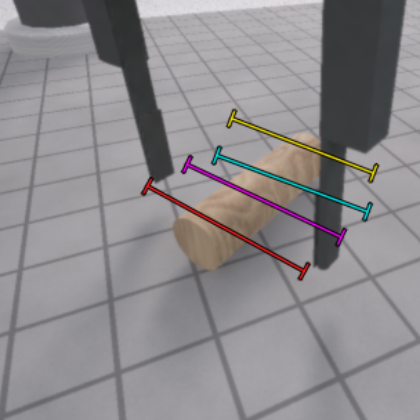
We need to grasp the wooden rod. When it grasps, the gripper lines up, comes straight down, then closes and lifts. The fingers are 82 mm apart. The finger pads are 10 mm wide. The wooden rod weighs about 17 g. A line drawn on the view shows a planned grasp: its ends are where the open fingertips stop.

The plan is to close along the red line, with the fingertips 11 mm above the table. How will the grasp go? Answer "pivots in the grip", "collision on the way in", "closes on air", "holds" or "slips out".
holds
